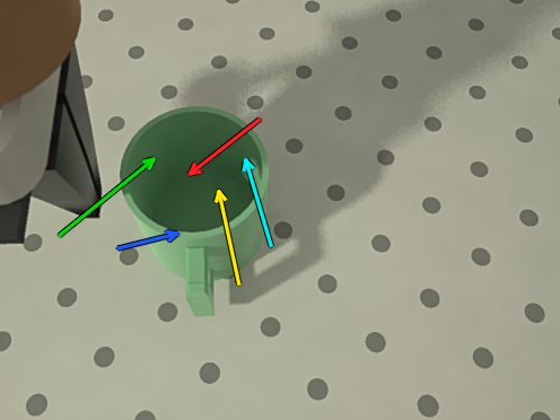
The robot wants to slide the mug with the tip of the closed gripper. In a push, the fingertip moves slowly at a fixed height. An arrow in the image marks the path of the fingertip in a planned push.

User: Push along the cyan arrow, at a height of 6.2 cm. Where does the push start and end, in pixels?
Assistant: From (271, 245) to (245, 160)

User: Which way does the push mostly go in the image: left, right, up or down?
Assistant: up

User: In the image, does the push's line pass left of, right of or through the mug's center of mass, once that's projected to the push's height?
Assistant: Right of it

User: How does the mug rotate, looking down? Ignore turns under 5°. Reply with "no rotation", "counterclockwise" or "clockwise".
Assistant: counterclockwise
